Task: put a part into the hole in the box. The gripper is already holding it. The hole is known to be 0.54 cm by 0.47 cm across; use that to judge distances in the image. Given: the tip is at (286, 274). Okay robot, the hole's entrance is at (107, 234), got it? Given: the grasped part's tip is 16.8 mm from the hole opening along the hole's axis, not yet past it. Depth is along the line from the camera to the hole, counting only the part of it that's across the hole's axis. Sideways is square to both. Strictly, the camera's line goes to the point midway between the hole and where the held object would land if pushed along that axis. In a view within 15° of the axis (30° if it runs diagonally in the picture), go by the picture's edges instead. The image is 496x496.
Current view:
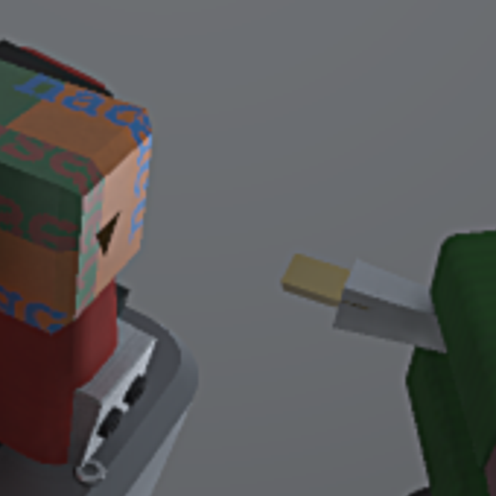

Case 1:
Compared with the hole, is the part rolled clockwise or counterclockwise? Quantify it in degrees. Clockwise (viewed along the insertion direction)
Can't tell exactly from this view: probably between 10 deg clockwise and 22 deg counterclockwise. I'd look again from closer, or from another side.
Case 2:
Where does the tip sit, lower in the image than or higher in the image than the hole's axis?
higher
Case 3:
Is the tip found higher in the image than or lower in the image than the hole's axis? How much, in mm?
higher, 1.9 mm
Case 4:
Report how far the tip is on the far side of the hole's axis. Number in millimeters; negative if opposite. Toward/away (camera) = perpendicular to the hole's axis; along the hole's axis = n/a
7.4
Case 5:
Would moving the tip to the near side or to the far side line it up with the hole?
near side
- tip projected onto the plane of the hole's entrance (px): (136, 225)
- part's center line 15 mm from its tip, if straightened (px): (429, 314)
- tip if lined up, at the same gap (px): (267, 288)
